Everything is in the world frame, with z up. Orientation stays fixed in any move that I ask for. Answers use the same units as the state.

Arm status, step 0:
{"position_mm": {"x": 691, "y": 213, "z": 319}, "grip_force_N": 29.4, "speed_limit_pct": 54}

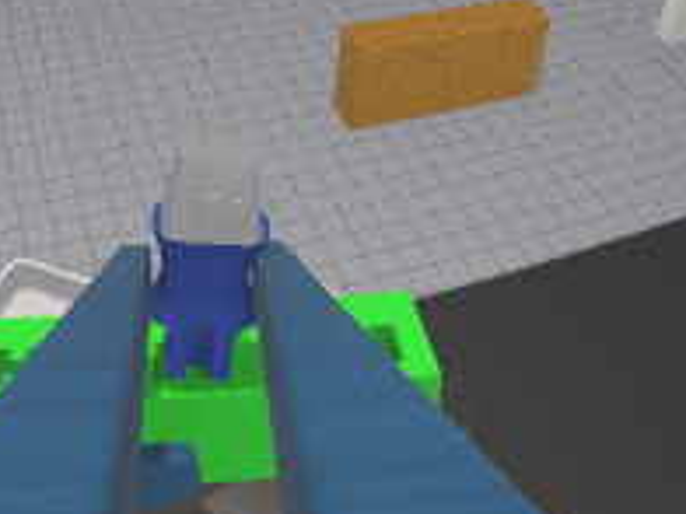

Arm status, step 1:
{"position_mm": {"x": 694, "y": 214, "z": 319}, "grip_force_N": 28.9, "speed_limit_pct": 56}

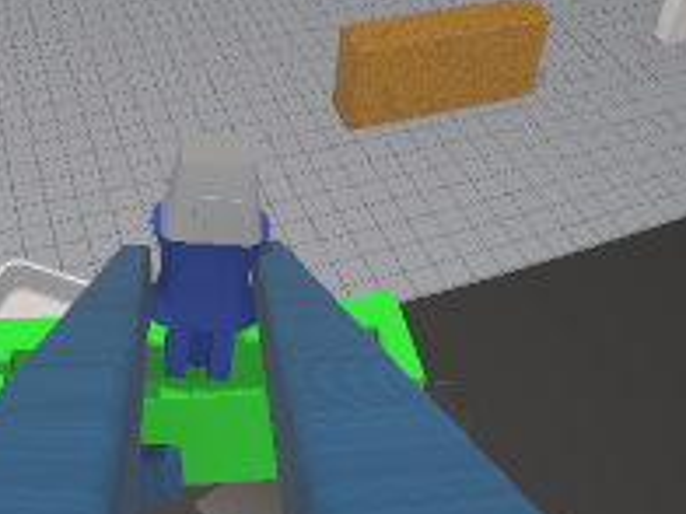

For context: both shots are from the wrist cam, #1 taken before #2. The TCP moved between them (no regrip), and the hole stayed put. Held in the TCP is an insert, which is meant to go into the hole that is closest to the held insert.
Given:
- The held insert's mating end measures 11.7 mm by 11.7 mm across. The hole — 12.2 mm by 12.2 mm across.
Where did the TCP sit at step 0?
{"x": 691, "y": 213, "z": 319}

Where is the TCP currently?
{"x": 694, "y": 214, "z": 319}

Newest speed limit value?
56%
